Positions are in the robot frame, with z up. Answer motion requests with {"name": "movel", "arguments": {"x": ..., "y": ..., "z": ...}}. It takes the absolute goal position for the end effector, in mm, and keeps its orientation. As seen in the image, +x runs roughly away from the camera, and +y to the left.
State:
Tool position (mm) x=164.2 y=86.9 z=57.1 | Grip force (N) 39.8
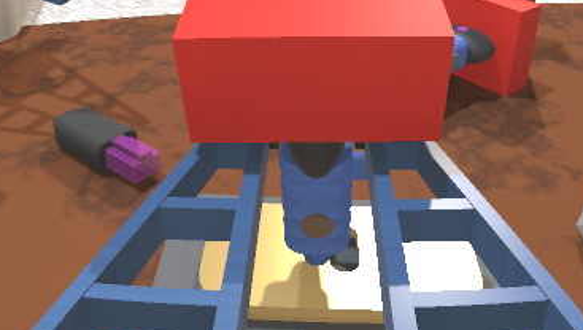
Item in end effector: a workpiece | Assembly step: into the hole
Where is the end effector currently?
x=164.2 y=86.9 z=57.1
